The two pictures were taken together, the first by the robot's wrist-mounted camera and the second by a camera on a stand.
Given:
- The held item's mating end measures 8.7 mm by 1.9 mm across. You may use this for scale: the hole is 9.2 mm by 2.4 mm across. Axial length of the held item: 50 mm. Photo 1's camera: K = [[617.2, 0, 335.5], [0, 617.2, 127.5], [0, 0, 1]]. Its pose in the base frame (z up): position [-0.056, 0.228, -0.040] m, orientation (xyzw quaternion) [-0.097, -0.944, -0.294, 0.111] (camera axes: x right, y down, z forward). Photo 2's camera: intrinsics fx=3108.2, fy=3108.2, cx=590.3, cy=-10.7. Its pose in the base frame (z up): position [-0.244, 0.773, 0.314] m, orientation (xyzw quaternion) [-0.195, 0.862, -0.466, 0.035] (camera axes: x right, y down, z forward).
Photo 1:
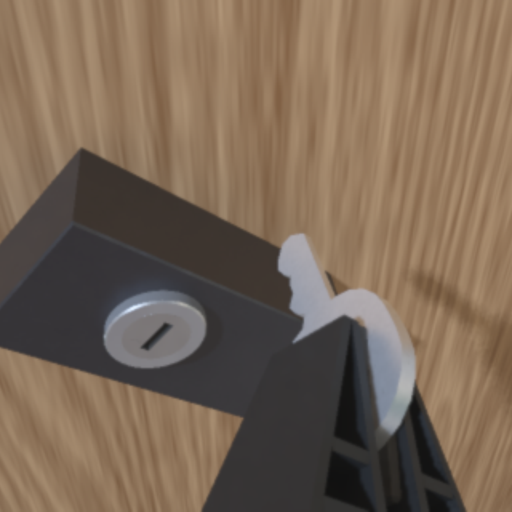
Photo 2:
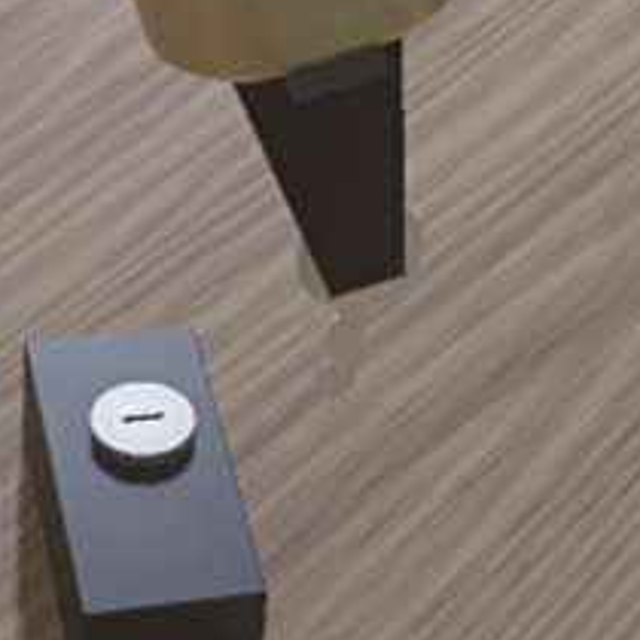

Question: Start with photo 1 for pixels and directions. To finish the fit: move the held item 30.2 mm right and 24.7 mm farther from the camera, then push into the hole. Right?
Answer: No. That move goes the wrong way. Tilt the held item's tail end 9° farther from the camera, pivoting on its tip. Shift the held item 30.2 mm left and 24.7 mm farther from the camera. Then push it straight in.
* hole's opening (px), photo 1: (156, 336)
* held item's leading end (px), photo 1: (289, 242)
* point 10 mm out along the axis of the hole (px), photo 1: (158, 375)
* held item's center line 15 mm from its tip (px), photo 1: (306, 288)
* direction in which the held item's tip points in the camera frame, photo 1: [-0.27, -0.40, 0.87]
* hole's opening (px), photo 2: (142, 417)
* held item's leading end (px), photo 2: (330, 395)
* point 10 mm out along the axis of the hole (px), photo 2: (144, 382)
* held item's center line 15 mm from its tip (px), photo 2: (342, 337)
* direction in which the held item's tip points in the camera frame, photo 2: [-0.20, 0.87, 0.45]
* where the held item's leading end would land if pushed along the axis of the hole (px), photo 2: (328, 411)
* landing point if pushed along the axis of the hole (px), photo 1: (285, 228)
